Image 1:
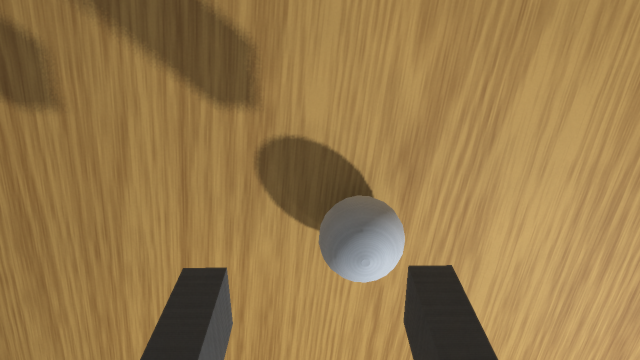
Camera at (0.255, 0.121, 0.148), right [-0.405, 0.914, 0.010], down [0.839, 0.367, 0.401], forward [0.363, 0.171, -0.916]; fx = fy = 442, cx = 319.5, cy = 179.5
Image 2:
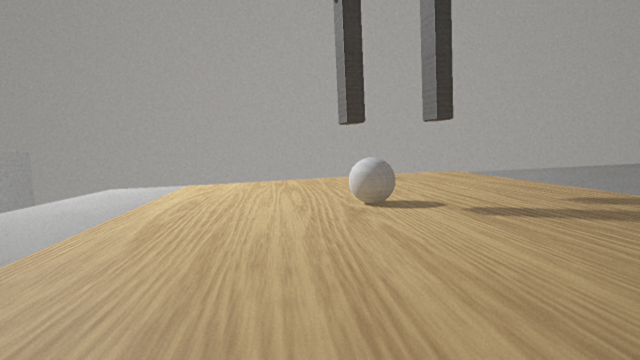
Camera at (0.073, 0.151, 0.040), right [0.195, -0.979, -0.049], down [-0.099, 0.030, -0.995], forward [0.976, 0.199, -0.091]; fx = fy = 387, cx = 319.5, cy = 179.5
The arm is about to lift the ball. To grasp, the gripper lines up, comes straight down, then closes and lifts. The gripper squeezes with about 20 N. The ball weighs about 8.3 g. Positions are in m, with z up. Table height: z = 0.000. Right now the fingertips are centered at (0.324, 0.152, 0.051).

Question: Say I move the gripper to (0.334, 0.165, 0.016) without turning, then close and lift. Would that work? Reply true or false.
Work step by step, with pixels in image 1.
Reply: Open fingertips: (274, 265) and (406, 264)
Their height above the table: 0.016 m
Way in: clear.
The fingers overlap it by 0.014 m from their tips.
Width at the pads: 0.028 m
Once gripped, the pads press on it about 15° from head-on.
Weight: about 8.3 g
Center of mass: (361, 238), 0.008 m horizontally from the middle of where it's gripped
The pads can hold that.
Answer: true

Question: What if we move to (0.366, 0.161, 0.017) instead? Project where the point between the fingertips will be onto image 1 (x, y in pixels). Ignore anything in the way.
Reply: (293, 325)
